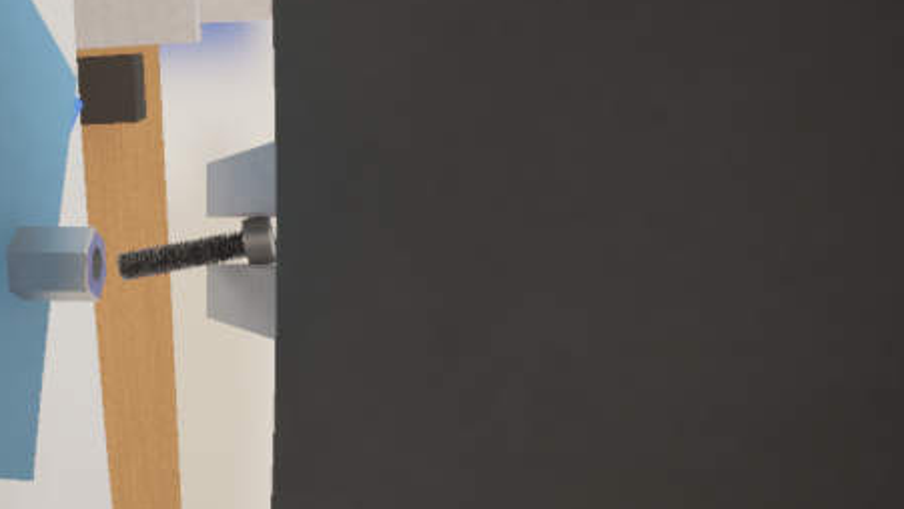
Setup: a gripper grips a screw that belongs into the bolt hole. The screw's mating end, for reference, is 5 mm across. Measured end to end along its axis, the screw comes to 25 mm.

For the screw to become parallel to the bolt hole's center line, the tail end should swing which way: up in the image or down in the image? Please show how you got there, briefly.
Leading end at [121, 267]
20 mm back along its center line: [240, 244]
If it were straight, that would be at [243, 268]
The difference has a component of 23.5 px up in the image
At about 6.27 px/mm, that's 23.5 / 6.27 = 3.7 mm
Its tail end leans asin(3.7 / 20) = 11° that way, so its leading end points down in the image
Final answer: Down
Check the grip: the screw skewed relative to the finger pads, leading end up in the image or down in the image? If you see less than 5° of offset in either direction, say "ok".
Down
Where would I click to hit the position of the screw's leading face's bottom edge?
[124, 281]
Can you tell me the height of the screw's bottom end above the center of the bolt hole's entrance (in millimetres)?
4.0
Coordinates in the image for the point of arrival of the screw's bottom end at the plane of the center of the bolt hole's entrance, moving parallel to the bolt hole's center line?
[97, 266]
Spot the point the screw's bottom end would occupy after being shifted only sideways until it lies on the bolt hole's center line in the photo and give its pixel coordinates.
[120, 264]
